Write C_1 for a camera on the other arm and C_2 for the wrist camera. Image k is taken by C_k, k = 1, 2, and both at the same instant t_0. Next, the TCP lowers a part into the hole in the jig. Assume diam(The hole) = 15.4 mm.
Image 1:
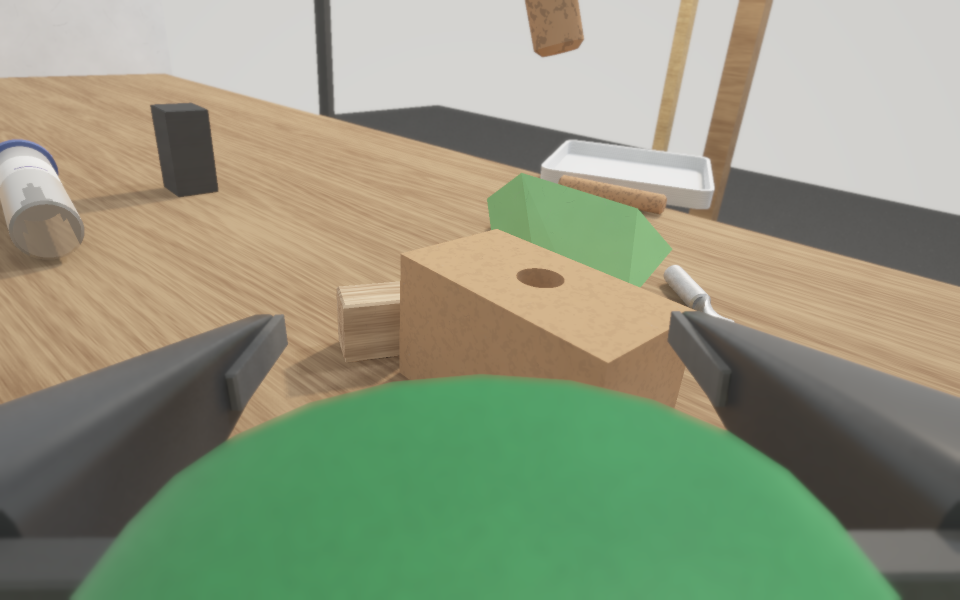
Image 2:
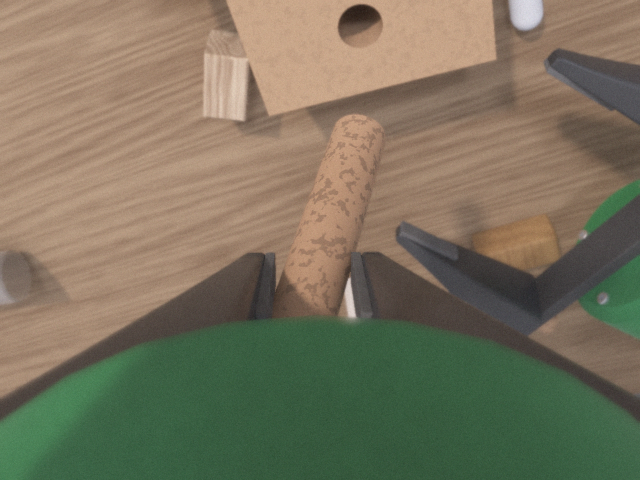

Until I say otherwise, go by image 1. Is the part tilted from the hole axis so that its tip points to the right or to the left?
right
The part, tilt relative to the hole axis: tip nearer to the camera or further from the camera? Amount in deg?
7 degrees nearer
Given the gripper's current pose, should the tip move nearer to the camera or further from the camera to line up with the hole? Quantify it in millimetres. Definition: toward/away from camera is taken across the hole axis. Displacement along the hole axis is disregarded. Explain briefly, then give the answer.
Image 1: tip at (560,52), hole at (540,277)
Image 2: tip at (361,130), hole at (360,26)
Let g be the gap along the axis, d the offset away from image 1's camera, and s the offset to the right in image 1
s ≈ -2.3 mm
In image 1 it looks 61.5 mm out along the axis: 0.92 g + 0.4 d = 61.5
In image 2 it looks 25.1 mm out along the axis: 0.4 g - 0.67 d - 0.62 s = 25.1
Solving: g = 65.3 mm, d = 3.6 mm
So: 3.6 mm nearer
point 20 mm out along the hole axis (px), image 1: (547,217)
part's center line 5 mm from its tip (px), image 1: (556,33)
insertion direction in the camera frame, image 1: [-0.07, 0.89, 0.44]
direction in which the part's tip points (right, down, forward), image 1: [0.21, 0.93, 0.29]
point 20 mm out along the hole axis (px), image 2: (364,52)
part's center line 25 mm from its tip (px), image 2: (338,202)
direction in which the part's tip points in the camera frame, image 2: [0.26, -0.77, 0.58]
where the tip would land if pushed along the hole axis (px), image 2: (348,26)
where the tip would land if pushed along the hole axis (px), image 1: (533,272)
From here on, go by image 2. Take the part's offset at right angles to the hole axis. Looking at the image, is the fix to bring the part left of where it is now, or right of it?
The fix is to bring it right.
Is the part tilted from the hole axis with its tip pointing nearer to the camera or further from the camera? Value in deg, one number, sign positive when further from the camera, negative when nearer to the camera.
-8
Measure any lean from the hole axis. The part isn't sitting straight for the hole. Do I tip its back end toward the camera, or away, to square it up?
Toward
